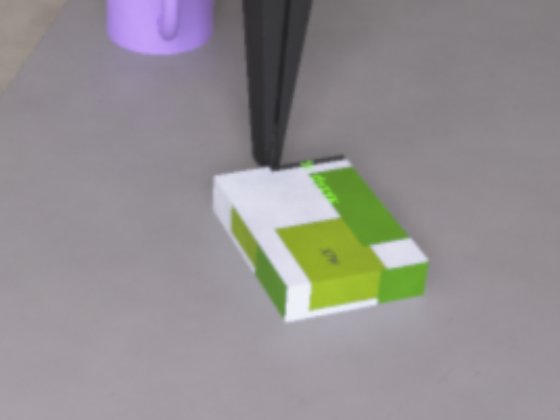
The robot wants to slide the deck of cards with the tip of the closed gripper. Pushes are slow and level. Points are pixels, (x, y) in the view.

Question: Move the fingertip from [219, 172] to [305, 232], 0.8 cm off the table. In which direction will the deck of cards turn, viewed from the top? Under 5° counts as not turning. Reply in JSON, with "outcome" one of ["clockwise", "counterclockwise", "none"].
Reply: {"outcome": "none"}
